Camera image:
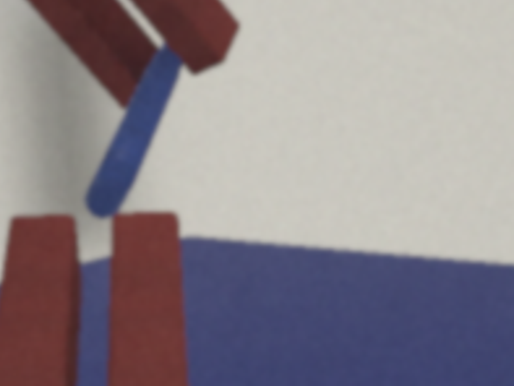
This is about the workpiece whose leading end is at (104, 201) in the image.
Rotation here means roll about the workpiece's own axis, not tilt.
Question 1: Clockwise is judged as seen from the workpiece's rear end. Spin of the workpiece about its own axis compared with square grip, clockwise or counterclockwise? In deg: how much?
Clockwise, 29°

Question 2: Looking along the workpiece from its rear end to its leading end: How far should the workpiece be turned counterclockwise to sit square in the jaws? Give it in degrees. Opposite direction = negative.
29
